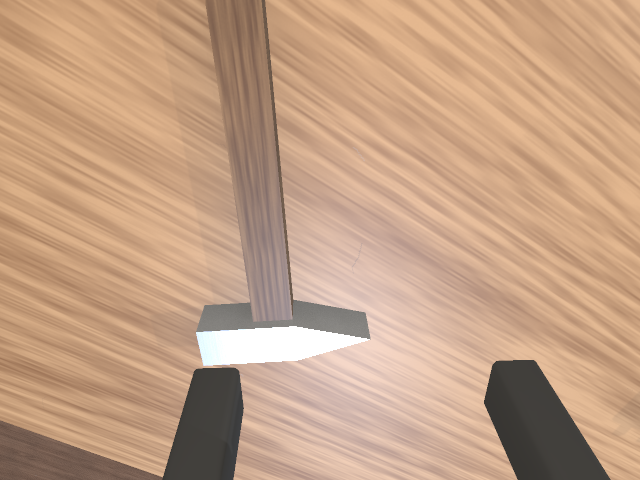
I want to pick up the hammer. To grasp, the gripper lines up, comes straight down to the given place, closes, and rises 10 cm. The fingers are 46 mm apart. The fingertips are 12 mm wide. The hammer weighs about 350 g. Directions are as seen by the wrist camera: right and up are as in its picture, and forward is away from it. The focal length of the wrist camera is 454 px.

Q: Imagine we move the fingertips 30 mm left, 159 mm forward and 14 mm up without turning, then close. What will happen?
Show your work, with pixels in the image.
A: Open fingertips: (236, 264) and (322, 262)
Their height above the table: 3 mm
Way in: clear.
The fingers overlap it by 15 mm from their tips.
Width at the pads: 21 mm
Once gripped, the pads press on it head-on.
Weight: about 350 g
Center of mass: (268, 317), 30 mm horizontally from the middle of where it's gripped
The pads can hold that.
Answer: It's held firmly, and lifts cleanly.
